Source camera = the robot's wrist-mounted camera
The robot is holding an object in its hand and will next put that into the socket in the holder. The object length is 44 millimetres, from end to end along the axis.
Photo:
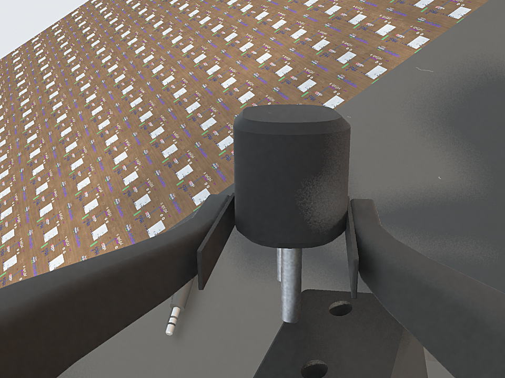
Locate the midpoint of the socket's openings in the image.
(328, 336)
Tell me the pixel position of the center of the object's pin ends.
(287, 298)
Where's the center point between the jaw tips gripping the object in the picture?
(289, 209)
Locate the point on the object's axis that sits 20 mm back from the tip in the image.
(288, 218)
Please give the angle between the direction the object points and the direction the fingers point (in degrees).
90.0
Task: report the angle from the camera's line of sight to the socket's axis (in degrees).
49.4
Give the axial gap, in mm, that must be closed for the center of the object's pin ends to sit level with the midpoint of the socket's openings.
2.2 mm
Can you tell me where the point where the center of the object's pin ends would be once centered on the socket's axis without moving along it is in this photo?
(326, 328)
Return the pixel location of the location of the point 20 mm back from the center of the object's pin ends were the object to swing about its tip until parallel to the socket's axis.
(268, 225)
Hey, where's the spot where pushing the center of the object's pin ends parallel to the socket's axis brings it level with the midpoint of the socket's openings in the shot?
(289, 305)
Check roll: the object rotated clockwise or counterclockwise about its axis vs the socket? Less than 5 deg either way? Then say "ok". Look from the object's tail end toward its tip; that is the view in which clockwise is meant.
counterclockwise
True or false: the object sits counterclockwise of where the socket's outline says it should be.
True.
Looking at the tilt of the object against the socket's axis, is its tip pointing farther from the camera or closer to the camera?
closer
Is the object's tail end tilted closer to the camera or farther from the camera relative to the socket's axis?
farther
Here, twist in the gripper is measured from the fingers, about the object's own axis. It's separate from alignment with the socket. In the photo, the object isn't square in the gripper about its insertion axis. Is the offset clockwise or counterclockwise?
Counterclockwise
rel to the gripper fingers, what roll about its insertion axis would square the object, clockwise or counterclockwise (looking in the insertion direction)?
clockwise
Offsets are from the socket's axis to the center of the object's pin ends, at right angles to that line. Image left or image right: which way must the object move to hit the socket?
Image right
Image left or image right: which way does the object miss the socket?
Image left
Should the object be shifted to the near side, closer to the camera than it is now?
Yes
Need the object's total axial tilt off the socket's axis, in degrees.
15.5
